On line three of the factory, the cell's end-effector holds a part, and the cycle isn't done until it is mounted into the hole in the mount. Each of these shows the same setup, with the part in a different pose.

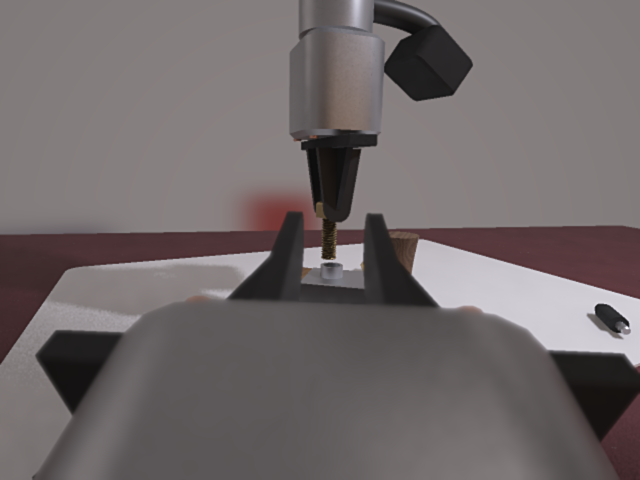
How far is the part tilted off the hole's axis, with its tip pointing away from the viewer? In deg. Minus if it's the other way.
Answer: 0.0
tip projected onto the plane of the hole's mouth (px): (328, 264)
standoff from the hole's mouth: 4 mm

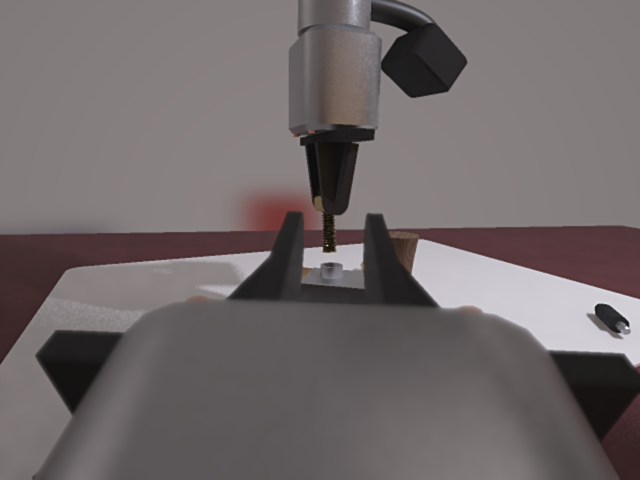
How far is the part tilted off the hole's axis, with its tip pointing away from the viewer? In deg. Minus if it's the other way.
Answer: -8.2
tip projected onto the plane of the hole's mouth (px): (329, 263)
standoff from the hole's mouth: 8 mm

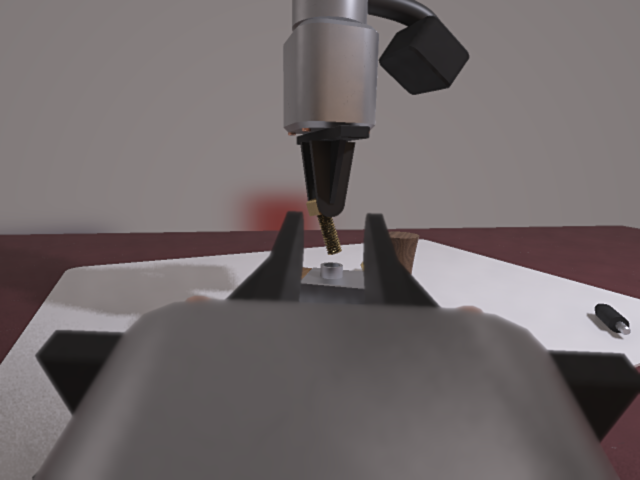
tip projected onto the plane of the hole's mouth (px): (334, 265)
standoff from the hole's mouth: 8 mm

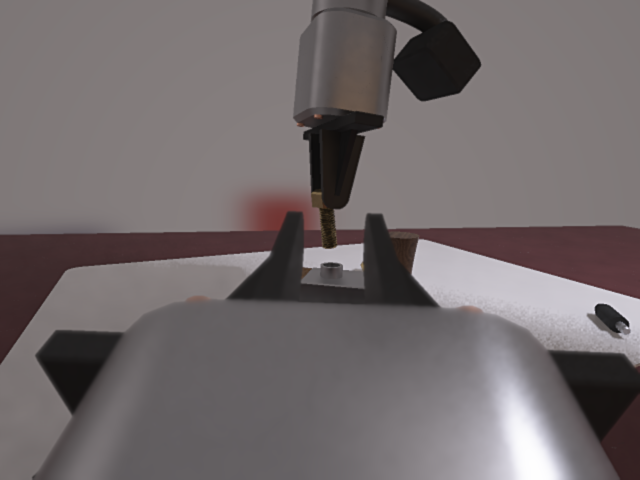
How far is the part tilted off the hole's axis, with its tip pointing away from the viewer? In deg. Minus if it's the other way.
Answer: 5.5
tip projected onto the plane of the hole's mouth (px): (329, 265)
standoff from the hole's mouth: 12 mm

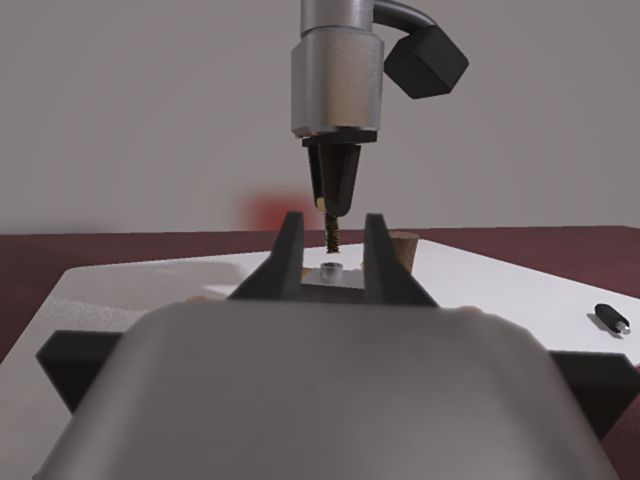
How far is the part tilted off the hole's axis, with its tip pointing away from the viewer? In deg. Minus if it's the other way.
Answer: -14.6
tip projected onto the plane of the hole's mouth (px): (332, 264)
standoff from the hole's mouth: 7 mm

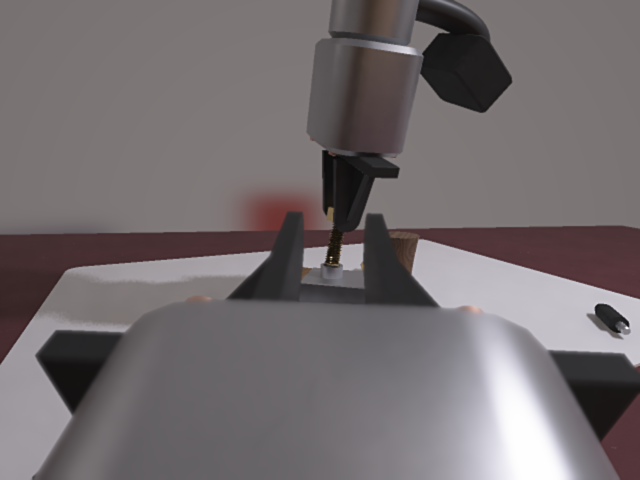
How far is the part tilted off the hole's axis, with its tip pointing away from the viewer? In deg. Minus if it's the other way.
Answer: -7.9
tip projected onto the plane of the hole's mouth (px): (331, 266)
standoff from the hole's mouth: 1 mm

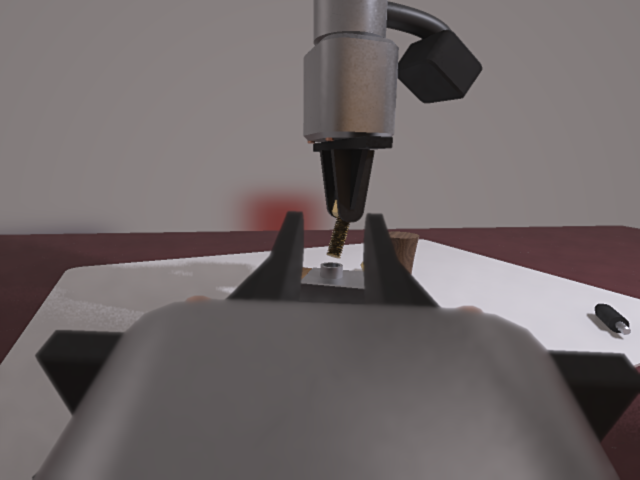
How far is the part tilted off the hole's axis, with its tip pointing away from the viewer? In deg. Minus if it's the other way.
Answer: -20.9
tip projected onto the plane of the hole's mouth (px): (333, 265)
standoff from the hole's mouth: 6 mm

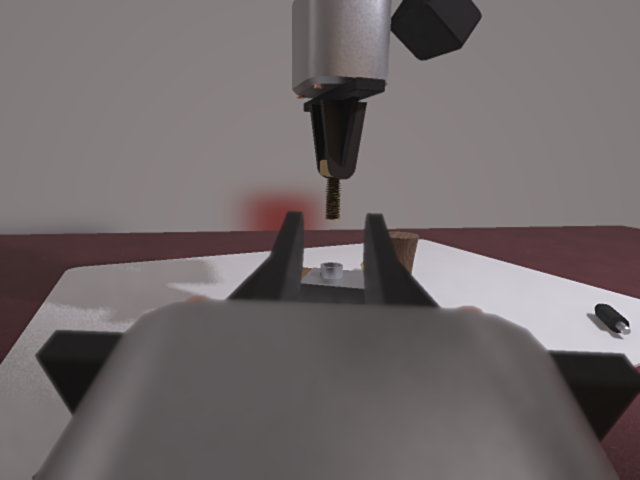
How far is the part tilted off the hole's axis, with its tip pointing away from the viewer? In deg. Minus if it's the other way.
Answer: 0.0
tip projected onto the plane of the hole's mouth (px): (331, 265)
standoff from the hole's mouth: 30 mm
